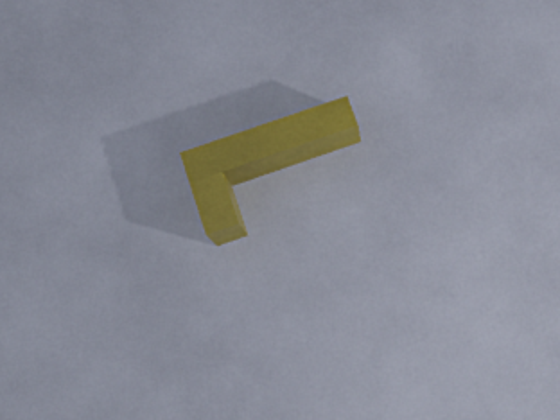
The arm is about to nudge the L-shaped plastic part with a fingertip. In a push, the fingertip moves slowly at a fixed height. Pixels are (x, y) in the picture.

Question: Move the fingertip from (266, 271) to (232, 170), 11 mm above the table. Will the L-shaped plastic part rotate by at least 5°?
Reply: Yes.
